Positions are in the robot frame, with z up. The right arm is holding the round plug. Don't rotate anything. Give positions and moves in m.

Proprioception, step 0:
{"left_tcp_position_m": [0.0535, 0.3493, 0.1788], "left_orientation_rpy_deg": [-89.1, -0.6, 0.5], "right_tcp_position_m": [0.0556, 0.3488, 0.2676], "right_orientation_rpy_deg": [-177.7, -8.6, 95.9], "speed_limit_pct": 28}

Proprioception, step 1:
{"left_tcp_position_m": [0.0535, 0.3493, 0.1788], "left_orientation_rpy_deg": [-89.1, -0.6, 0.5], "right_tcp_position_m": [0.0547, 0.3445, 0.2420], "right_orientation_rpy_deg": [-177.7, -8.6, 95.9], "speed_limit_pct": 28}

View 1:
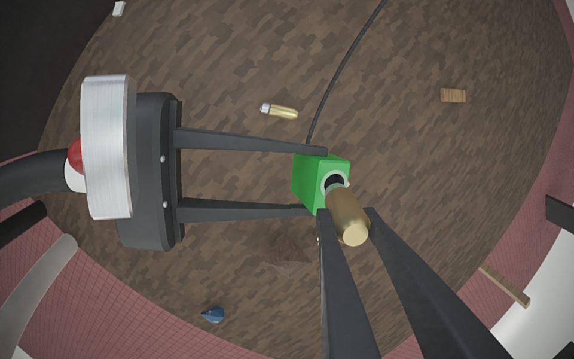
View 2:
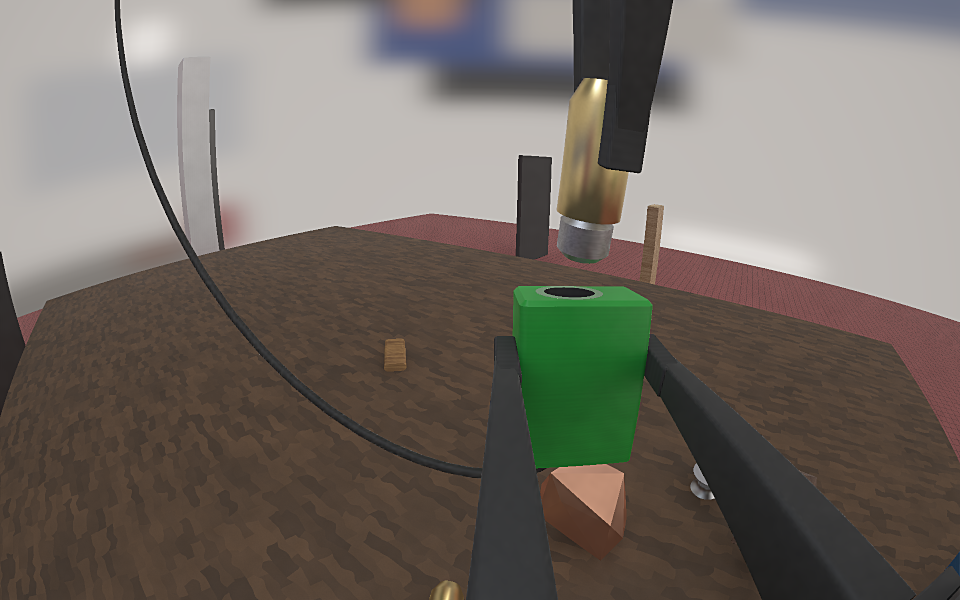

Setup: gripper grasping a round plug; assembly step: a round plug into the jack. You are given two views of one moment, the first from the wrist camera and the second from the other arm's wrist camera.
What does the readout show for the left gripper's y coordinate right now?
0.3493
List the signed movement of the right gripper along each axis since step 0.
[-0.0009, -0.0043, -0.0256]
